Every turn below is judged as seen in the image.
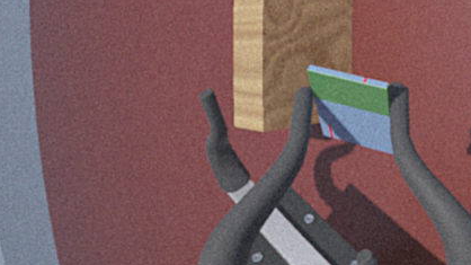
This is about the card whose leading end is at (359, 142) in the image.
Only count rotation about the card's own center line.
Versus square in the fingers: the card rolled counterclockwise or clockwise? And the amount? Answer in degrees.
20° clockwise
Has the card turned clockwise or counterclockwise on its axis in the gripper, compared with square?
clockwise
